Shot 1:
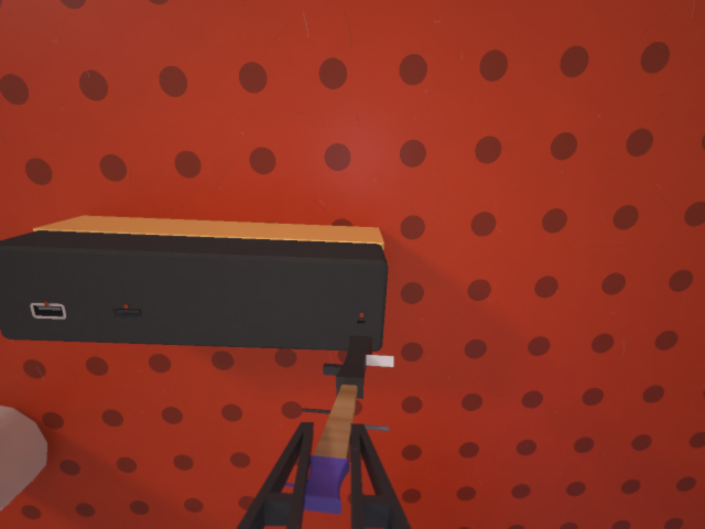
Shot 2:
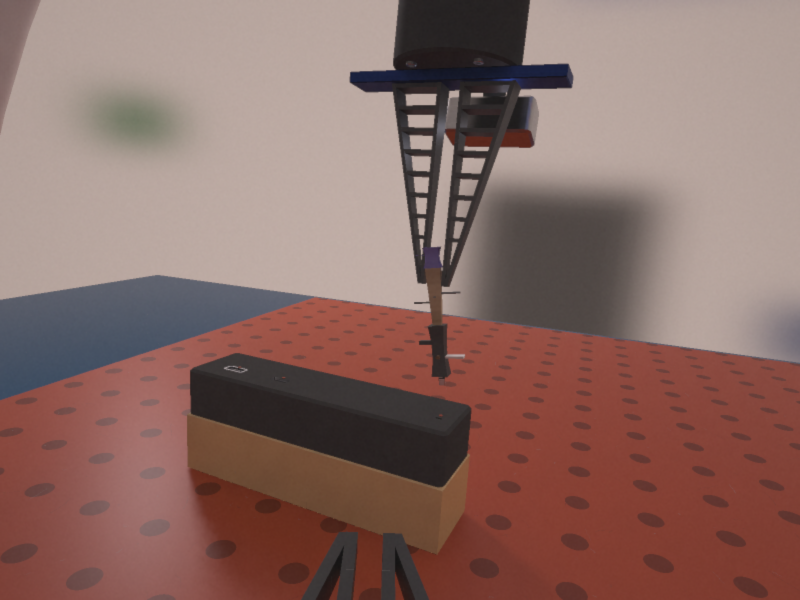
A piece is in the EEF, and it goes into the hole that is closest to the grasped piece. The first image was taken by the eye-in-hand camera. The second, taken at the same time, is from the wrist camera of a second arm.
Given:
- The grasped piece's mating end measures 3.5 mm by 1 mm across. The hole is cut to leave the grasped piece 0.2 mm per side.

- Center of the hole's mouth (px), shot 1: (361, 322)
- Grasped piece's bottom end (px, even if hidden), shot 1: (362, 338)
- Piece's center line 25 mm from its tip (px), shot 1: (353, 373)
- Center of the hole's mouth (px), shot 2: (438, 418)
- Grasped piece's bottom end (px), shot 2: (442, 385)
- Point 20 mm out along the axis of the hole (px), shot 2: (441, 383)
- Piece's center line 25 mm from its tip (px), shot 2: (438, 339)
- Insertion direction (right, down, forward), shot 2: [-0.06, 0.98, 0.19]
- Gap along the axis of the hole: 18.2 mm
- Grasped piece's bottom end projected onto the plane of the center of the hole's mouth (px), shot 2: (439, 416)
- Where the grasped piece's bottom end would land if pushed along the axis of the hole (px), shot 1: (361, 318)
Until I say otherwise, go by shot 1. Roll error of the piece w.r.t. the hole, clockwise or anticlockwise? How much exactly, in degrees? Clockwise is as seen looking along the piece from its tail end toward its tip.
Hard to tell from this view: probably between 7° clockwise and 30° anticlockwise. A closer look or another angle would help.
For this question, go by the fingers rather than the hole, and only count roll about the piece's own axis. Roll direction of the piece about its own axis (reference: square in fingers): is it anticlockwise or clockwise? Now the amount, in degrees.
Can't tell exactly from this view: probably between 23° clockwise and 14° anticlockwise. A closer look or another angle would help.
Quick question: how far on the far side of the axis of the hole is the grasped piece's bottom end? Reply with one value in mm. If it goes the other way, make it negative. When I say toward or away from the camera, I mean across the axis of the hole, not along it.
-2.0
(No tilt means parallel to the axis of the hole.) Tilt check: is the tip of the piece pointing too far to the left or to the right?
right
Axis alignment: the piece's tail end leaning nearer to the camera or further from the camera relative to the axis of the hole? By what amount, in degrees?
Nearer, 1°
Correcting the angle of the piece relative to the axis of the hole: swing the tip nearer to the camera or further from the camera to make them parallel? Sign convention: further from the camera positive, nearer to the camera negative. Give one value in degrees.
-1
